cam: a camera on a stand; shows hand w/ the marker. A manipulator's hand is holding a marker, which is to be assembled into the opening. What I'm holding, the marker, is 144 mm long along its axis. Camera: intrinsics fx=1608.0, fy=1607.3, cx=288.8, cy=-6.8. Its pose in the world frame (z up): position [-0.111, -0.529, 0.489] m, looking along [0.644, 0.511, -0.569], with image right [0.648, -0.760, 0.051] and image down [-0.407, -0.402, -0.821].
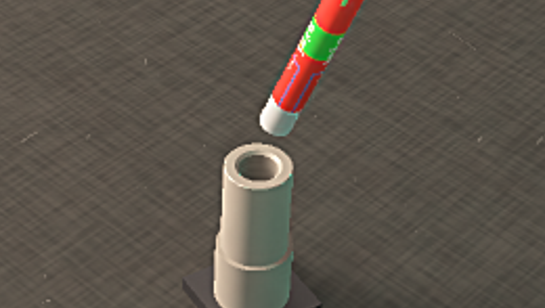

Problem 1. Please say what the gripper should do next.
Tilt the marker's top 18° left and 6° away from the camera, pivoting on its bottom. Move the marker 0.52 cm left and 0.32 cm away from the camera. Then slide it straight in.
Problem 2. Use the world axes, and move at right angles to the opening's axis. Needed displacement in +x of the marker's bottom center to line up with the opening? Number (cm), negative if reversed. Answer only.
-0.08
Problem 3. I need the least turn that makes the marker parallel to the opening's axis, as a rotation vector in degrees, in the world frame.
[-18, -7, 0]
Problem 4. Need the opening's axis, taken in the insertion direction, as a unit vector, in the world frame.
[0.00, 0.00, -1.00]
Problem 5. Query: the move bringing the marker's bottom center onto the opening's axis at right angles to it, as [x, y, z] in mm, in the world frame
[-0.8, 6.0, 0.0]
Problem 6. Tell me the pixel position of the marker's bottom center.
(274, 125)
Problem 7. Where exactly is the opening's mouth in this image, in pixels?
(258, 165)
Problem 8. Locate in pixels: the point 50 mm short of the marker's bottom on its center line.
(324, 33)
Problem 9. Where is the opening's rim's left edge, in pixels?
(238, 164)
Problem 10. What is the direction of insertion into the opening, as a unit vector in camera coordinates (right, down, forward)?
[-0.05, 0.82, 0.57]
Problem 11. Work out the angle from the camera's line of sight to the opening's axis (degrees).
49°
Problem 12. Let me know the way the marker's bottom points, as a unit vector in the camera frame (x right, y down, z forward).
[-0.36, 0.70, 0.62]
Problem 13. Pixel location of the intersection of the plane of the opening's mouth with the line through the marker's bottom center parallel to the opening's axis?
(271, 172)
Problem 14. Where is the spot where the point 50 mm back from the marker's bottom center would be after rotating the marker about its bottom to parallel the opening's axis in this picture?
(281, 15)
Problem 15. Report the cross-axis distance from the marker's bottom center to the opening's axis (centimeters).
0.61 cm
